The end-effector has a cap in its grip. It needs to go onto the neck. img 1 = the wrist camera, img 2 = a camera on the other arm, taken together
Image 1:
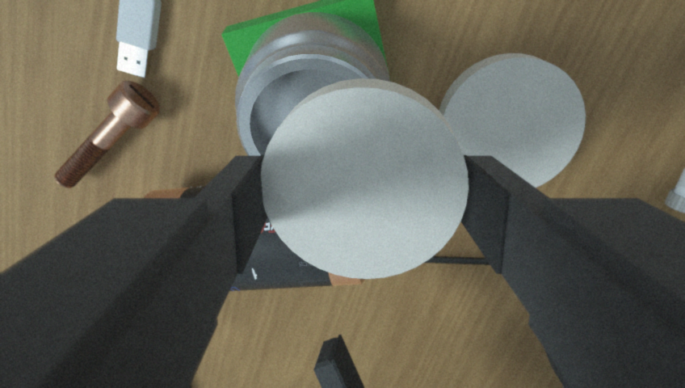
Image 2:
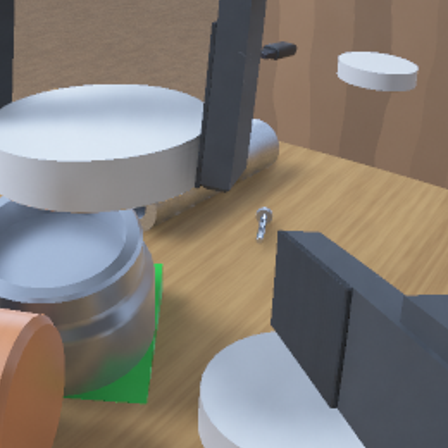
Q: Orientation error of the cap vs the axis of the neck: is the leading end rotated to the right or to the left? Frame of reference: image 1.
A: right
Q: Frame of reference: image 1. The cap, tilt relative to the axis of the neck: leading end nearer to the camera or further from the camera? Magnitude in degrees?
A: further, 12 degrees
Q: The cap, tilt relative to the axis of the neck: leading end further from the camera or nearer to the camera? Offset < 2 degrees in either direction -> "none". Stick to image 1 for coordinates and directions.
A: further
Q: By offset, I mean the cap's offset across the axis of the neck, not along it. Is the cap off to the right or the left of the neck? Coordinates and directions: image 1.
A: It's off to the right.
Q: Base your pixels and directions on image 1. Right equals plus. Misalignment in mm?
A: 17.3 mm
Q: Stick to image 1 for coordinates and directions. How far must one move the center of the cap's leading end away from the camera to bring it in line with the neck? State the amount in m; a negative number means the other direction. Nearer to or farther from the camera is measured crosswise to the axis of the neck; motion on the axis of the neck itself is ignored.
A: +0.0005
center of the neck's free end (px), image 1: (312, 129)
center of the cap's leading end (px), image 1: (364, 174)
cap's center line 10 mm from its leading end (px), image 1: (362, 187)
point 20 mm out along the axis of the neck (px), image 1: (309, 159)
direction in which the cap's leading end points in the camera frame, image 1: [0.08, -0.41, 0.91]
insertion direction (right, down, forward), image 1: [0.00, -0.59, 0.81]
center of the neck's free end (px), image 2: (50, 234)
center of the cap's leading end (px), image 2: (99, 163)
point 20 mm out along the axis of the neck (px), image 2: (43, 179)
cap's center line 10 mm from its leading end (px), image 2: (97, 126)
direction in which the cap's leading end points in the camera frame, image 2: [0.08, 0.84, 0.53]
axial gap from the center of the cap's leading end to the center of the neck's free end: 0.0290 m
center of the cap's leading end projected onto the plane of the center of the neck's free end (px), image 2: (106, 247)
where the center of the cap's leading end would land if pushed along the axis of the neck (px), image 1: (361, 129)
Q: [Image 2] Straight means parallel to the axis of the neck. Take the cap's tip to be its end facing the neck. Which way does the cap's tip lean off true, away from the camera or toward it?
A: Toward
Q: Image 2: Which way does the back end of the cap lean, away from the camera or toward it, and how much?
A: Away from the camera, 13 degrees.
